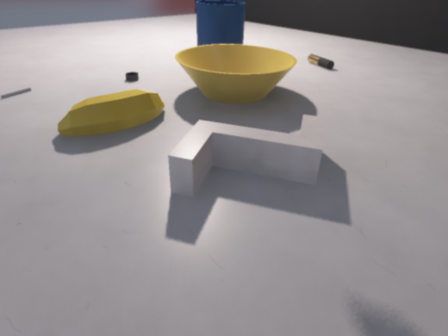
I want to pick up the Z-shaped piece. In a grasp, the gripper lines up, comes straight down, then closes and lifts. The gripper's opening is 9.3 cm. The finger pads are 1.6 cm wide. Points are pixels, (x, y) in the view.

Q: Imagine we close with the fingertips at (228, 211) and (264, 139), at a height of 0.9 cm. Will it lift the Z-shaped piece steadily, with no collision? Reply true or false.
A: true
